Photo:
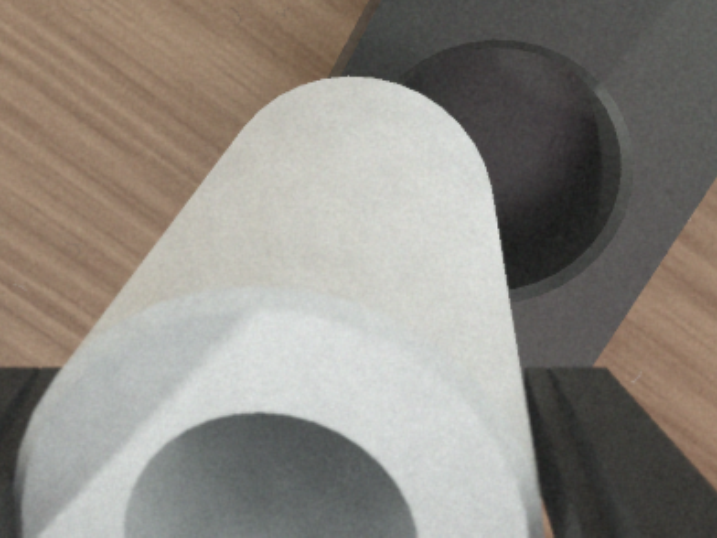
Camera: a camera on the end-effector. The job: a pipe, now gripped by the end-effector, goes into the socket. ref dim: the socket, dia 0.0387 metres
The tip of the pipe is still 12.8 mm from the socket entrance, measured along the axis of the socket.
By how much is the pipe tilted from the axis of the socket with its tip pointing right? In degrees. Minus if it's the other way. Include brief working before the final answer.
Tip at [353, 212]
50 mm back along its center line: [307, 397]
If it were straight, that would be at [348, 412]
The difference has a component of 37.3 px left
At about 11.04 px/mm, that's 37.3 / 11.04 = 3.4 mm
Its back end leans asin(3.4 / 50) = 4° that way, so its tip points right
Answer: 4
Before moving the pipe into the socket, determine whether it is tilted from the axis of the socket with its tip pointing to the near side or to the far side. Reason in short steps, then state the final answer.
Tip at [353, 212]
50 mm back along its center line: [307, 397]
If it were straight, that would be at [348, 412]
The difference has a component of 20.0 px to the near side
At about 10.01 px/mm, that's 20.0 / 10.01 = 2.0 mm
Its back end leans asin(2.0 / 50) = 2° that way, so its tip points to the far side
Answer: Far side
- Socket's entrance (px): [493, 176]
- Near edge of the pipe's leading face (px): [328, 78]
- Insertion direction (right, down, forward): [0.03, -0.25, 0.97]
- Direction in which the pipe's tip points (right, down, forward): [0.10, -0.22, 0.97]
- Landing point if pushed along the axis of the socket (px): [354, 181]
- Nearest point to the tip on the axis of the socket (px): [504, 206]
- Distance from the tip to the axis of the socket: 20.8 mm
